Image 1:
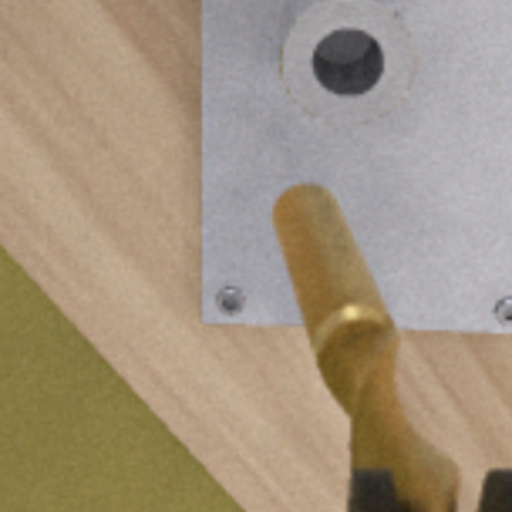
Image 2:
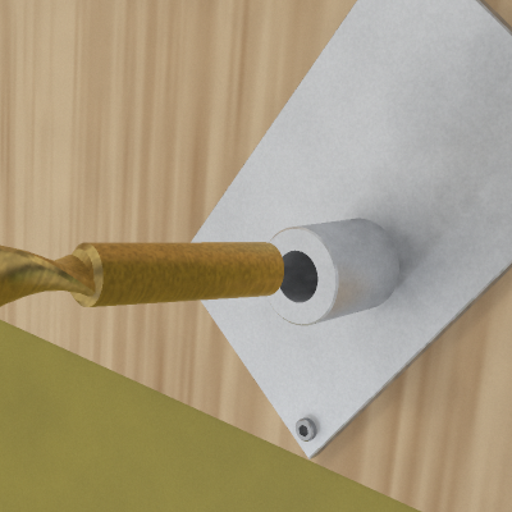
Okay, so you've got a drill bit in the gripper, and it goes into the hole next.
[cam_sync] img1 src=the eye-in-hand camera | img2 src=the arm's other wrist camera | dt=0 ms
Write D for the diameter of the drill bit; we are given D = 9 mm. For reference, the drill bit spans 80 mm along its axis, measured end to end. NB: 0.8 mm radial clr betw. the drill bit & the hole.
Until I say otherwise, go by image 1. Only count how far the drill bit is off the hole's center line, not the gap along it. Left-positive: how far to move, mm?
-8.5 mm
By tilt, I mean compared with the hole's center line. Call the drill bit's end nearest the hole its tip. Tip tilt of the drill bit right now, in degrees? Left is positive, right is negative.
+7°
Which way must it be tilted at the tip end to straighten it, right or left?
right
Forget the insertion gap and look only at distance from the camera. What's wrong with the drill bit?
Too far from the camera.
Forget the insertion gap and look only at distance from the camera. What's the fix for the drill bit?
Move it toward the camera.
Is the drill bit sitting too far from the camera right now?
Yes
